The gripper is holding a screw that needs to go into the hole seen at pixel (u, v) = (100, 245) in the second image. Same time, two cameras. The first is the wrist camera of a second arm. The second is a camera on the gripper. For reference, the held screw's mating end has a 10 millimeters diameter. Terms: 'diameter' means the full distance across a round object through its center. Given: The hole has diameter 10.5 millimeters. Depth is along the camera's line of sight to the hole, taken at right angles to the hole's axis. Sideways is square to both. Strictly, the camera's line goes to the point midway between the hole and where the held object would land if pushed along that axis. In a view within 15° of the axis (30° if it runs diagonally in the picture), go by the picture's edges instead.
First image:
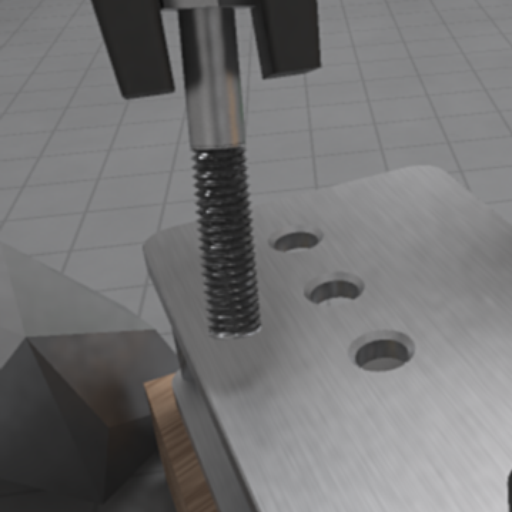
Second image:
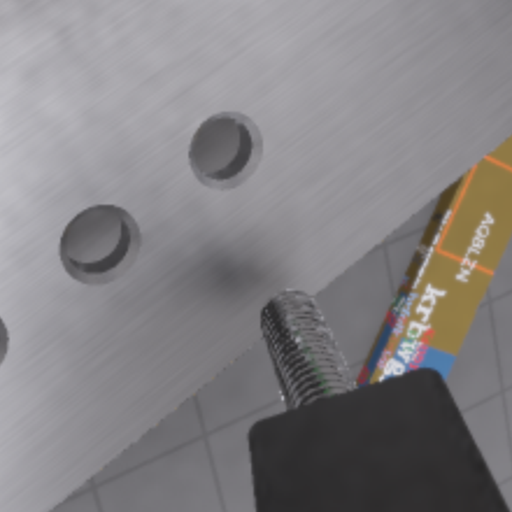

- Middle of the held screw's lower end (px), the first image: (234, 331)
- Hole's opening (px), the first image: (334, 288)
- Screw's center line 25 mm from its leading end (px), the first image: (222, 197)
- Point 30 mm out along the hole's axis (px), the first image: (320, 162)
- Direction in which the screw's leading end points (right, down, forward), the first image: [0.05, 0.99, 0.15]
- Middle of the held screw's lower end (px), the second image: (289, 316)
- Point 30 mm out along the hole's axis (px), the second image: (168, 332)
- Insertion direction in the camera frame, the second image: [-0.34, -0.16, 0.93]
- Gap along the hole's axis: 9.3 mm
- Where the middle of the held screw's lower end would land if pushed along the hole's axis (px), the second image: (263, 293)
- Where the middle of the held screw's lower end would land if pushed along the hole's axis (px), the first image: (241, 372)
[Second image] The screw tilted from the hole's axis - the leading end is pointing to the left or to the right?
Right
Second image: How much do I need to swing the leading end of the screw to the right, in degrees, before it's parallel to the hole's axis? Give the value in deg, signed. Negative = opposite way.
-15
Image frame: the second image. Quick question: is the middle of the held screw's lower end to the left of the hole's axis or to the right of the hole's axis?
Right
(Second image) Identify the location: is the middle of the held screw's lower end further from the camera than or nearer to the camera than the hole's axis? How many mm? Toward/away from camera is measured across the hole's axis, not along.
27.9 mm further
